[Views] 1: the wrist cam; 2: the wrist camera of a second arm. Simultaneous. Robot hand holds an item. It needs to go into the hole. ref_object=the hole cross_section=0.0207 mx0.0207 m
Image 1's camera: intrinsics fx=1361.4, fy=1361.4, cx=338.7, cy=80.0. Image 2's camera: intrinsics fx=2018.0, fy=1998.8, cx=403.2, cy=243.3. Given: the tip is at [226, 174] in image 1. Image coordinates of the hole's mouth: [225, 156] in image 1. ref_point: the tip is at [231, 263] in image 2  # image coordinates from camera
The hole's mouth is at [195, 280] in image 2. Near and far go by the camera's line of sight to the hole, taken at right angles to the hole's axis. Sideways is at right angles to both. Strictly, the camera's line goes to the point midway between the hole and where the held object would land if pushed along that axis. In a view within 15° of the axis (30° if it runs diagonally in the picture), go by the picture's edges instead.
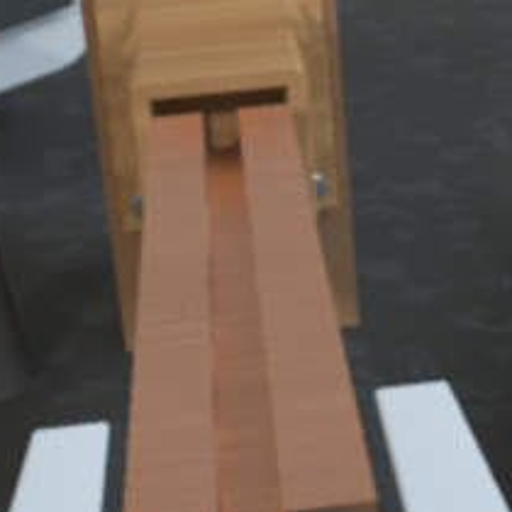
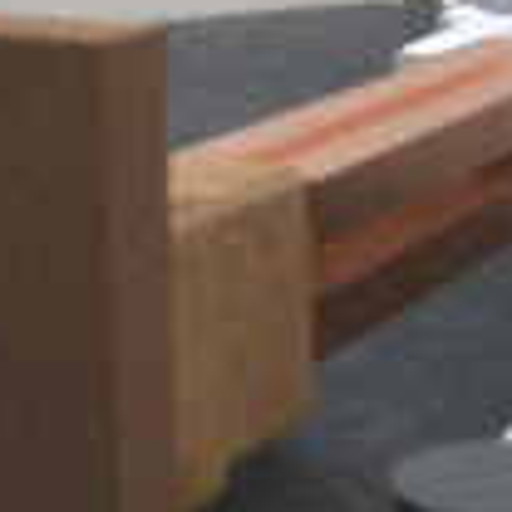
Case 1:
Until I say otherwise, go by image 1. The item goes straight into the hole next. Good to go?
Yes. It's lined up and straight, so slide it straight in.
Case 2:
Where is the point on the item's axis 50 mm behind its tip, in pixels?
[239, 339]
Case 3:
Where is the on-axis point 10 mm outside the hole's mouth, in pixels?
[227, 181]
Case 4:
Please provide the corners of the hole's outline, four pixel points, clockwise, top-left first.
[149, 99], [287, 85], [298, 211], [164, 226]
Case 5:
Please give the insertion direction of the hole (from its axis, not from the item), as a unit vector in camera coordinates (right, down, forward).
[-0.11, -0.31, 0.95]
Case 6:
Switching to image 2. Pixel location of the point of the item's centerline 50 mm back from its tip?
[426, 170]
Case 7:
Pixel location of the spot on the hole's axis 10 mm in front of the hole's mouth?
[243, 257]
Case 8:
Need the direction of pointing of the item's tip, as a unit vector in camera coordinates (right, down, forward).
[-0.42, 0.23, -0.88]
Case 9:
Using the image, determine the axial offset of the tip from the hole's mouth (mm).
7.4 mm
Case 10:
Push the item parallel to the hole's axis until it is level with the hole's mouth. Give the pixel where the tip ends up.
[195, 280]
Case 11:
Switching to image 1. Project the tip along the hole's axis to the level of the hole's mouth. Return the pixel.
[225, 156]
